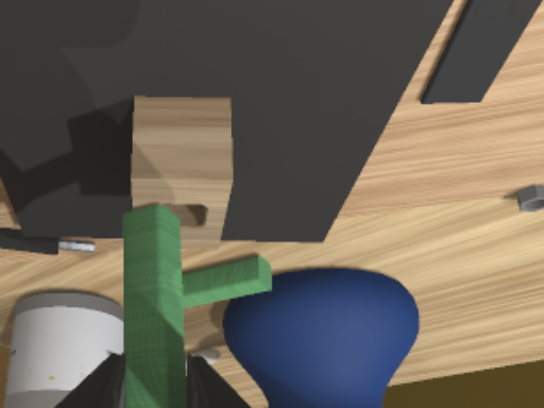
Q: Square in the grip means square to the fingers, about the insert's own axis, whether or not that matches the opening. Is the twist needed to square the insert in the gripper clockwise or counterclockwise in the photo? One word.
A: clockwise

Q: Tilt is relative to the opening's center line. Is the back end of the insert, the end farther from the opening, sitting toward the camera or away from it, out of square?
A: Away from it

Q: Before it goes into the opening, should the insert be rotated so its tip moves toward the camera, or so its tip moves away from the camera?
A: It should be rotated so its tip moves away from the camera.

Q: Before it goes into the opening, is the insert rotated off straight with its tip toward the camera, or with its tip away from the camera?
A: It's rotated with its tip toward the camera.

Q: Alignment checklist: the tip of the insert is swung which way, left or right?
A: left

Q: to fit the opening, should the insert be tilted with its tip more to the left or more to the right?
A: right

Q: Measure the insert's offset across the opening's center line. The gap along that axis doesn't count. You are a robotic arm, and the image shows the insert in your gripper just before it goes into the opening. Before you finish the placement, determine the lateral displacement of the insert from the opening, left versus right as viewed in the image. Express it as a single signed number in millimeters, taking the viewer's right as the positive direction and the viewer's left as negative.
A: -8.1 mm

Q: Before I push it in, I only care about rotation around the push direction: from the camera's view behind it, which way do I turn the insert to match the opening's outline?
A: Clockwise

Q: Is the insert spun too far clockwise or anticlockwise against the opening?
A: anticlockwise
